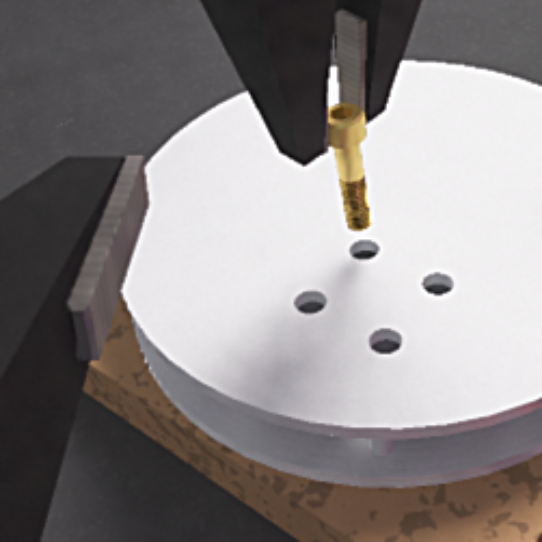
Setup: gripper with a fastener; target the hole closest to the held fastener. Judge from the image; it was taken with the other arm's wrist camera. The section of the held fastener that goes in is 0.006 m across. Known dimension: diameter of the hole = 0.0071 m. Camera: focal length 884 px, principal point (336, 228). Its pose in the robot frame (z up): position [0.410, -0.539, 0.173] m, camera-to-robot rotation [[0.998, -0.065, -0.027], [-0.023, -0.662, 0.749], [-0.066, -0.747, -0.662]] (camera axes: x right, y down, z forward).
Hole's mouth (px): (364, 249)
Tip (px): (359, 224)
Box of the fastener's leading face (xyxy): [346, 215, 372, 232]
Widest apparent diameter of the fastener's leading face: 26 px
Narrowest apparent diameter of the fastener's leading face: 16 px
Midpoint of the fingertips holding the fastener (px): (333, 136)
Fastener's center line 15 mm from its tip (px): (350, 169)
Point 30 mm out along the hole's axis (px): (357, 142)
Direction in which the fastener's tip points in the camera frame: [0.15, 0.77, 0.62]
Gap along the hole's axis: 8 mm
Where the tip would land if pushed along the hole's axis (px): (361, 249)
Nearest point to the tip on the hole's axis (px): (362, 224)

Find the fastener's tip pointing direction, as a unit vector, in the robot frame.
[0.08, -0.05, -1.00]

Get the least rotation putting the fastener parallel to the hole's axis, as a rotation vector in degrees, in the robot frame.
[3, 4, 0]

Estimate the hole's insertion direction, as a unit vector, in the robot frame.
[0.00, 0.00, -1.00]

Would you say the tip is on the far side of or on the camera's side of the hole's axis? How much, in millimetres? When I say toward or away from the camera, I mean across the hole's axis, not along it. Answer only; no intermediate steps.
0 mm

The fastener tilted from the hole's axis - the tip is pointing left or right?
Right

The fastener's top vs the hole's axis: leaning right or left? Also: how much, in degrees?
4.5° left

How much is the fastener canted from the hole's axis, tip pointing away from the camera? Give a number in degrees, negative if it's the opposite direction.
-2.6

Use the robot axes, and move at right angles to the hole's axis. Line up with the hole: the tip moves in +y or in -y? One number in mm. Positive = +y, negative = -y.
0
